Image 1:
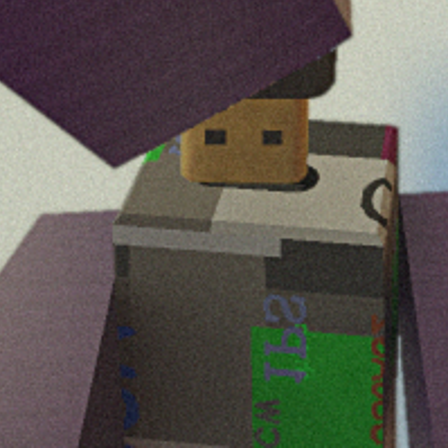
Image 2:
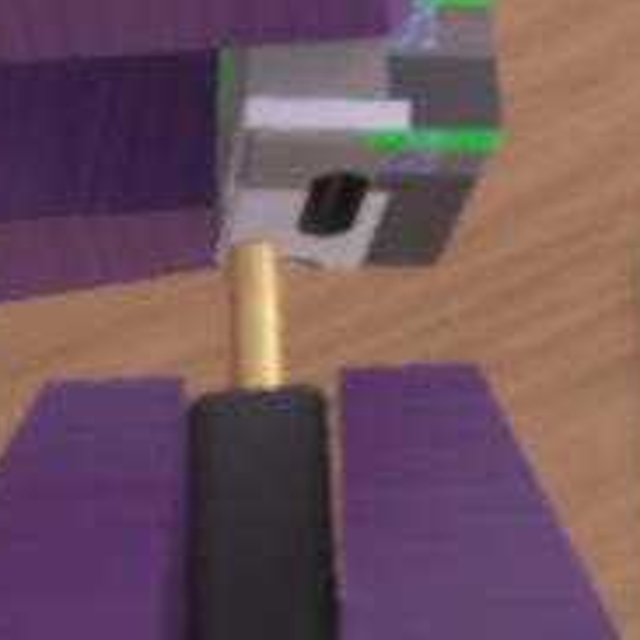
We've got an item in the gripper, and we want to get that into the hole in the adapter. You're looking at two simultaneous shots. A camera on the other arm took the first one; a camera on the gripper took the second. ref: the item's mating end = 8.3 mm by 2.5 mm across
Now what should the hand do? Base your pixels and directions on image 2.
Tilt the item's tail end 3° left, pivoting on its tip. Turn it 8° clockwise, as seen from its tail end. Shift the item 4.1 mm right. Then push it straight in.
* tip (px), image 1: (244, 173)
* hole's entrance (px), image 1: (255, 174)
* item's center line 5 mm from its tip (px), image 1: (245, 102)
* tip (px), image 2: (254, 264)
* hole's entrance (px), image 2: (333, 205)
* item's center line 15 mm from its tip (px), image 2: (267, 615)
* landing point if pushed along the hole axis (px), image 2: (255, 205)
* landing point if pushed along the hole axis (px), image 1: (245, 214)

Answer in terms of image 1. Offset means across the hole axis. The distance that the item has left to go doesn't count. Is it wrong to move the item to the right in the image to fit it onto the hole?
No
